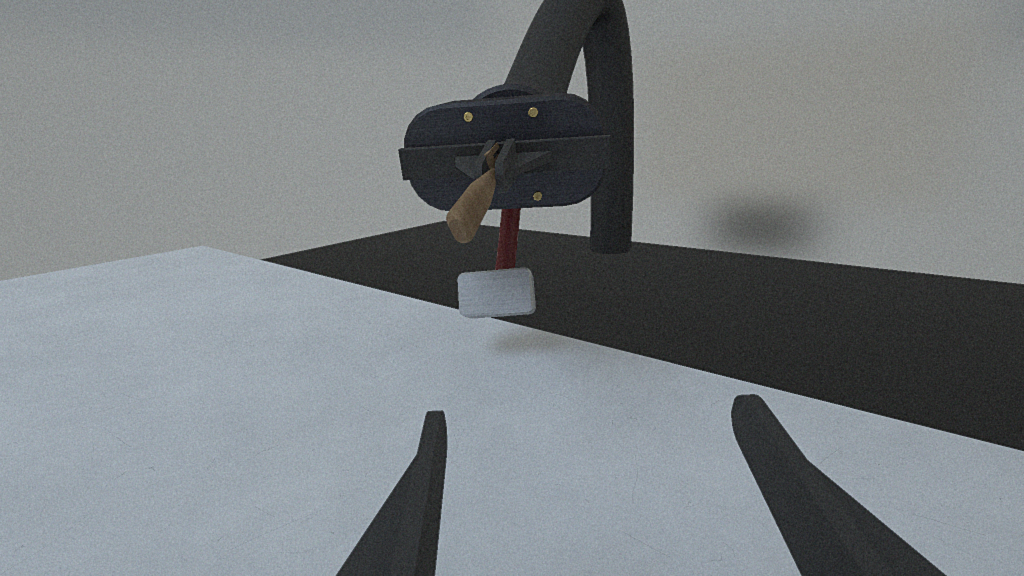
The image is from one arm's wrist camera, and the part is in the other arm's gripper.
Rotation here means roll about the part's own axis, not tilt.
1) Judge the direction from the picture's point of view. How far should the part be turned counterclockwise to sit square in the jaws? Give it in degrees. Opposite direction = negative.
-18.8
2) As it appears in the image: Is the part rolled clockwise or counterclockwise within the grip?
counterclockwise
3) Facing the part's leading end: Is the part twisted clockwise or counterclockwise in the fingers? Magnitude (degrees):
counterclockwise, 18.8°
